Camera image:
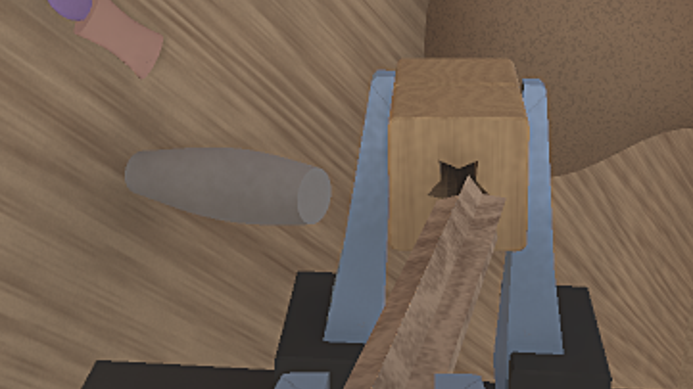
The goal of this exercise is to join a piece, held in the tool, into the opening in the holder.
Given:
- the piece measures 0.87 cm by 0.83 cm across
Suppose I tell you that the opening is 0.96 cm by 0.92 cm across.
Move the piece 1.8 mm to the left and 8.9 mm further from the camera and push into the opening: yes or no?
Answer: No. Swing the piece's back end 12° to the right, pivoting on its tip. Turn it 29° anticlockwise, as seen from its back end. Then make that move, and push it straight in.

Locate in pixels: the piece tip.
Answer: x=472, y=209

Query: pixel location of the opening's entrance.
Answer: x=458, y=185

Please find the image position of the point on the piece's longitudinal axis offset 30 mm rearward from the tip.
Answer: x=418, y=342

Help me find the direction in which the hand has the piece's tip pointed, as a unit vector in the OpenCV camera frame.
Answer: [0.21, -0.19, 0.96]

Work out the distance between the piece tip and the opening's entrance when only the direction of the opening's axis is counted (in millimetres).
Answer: 28.4 mm

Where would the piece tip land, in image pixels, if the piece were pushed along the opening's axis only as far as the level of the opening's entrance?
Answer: x=466, y=129
